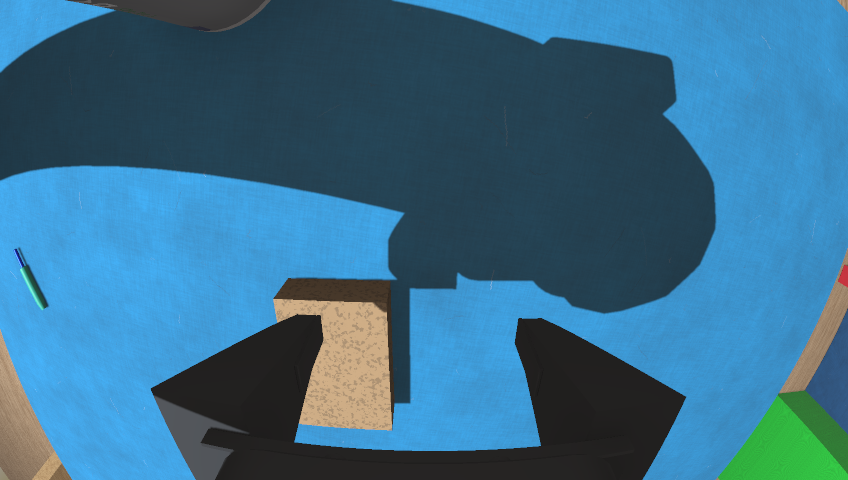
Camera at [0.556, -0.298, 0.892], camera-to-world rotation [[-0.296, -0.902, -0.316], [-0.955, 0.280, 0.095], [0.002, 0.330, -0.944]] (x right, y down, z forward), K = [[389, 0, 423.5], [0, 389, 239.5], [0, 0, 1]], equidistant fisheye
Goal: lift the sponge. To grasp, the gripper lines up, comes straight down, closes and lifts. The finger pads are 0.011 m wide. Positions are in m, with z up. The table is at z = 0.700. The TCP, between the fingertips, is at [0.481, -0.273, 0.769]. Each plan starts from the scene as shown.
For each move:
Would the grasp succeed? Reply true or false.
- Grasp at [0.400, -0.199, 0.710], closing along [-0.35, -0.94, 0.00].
true
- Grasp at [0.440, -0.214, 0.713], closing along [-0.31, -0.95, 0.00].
true
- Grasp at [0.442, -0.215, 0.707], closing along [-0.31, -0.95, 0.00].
true
